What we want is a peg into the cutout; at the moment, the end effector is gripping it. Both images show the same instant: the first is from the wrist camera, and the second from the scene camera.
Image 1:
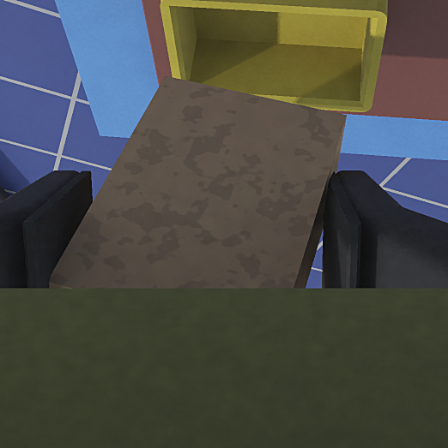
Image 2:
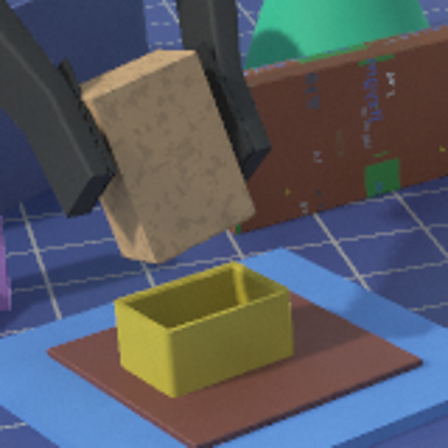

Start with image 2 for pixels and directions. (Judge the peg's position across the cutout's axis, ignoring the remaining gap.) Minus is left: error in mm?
-2 mm
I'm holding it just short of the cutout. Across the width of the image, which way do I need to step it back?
To the right.
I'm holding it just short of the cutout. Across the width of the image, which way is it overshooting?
To the left.
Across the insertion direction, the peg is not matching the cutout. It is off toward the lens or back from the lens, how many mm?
Toward the lens, 1 mm.
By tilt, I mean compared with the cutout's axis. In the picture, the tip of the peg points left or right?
right
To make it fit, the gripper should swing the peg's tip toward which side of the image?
Left
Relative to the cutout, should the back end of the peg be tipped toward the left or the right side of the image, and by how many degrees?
Toward the right side, 15 degrees
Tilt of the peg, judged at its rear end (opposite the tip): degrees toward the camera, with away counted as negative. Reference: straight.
-6°
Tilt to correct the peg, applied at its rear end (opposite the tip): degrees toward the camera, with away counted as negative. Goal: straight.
6°
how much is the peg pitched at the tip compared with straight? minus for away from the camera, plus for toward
+6°
